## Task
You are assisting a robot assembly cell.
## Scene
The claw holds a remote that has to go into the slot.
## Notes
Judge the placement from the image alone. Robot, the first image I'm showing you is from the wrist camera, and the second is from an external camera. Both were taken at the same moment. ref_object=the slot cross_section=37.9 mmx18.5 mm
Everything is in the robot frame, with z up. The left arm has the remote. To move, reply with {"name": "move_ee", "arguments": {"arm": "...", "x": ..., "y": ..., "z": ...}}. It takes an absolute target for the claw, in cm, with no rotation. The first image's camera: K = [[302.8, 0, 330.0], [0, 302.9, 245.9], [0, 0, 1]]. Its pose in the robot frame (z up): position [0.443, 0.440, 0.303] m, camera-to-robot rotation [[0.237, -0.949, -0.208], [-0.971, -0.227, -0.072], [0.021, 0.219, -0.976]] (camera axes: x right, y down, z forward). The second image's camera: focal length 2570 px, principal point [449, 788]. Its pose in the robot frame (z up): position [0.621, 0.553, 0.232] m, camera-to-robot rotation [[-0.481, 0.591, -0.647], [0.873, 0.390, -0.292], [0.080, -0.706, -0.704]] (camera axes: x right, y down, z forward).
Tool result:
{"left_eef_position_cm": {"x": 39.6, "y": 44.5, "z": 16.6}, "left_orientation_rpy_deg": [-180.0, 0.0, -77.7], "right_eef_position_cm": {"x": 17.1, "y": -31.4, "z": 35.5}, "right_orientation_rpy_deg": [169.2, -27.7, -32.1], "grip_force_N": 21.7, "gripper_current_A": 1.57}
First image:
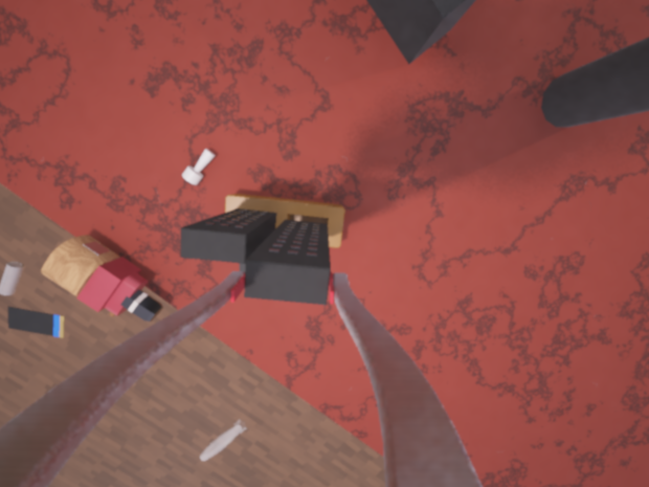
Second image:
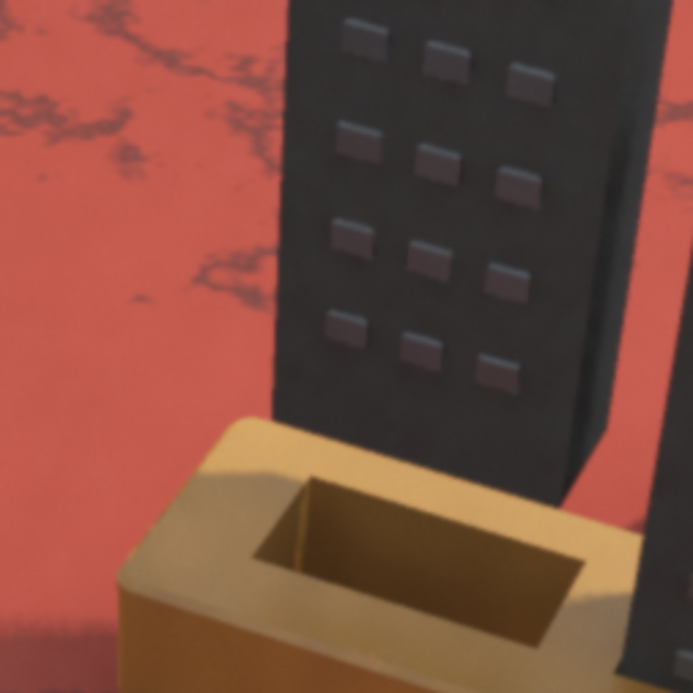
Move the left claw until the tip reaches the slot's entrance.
{"name": "move_ee", "arguments": {"arm": "left", "x": 39.8, "y": 44.5, "z": 14.7}}
